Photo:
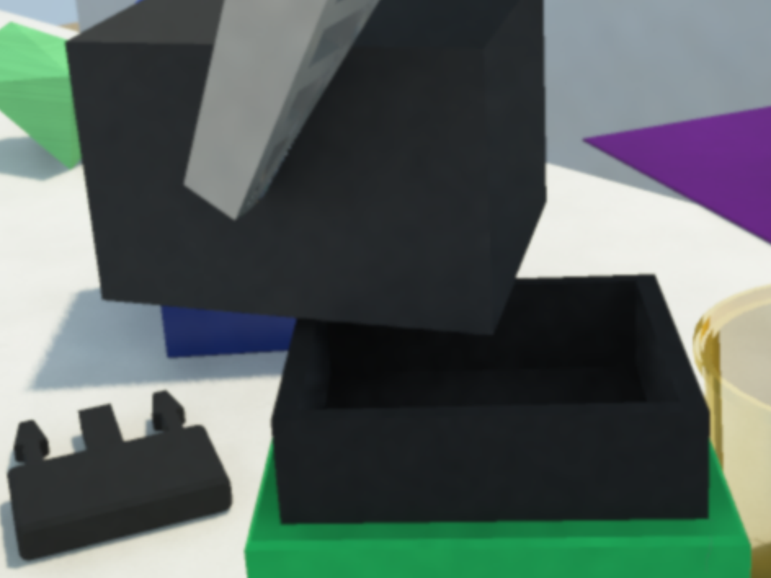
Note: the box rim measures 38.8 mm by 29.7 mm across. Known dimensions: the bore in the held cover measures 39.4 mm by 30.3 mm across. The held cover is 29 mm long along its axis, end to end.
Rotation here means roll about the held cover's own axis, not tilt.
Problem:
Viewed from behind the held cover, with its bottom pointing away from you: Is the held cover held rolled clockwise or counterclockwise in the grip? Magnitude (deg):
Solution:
Counterclockwise, 3°
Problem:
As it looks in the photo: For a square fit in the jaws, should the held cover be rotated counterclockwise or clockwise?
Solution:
Clockwise
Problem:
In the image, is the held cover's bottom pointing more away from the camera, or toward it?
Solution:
Away
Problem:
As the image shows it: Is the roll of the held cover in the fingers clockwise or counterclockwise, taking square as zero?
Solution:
Counterclockwise
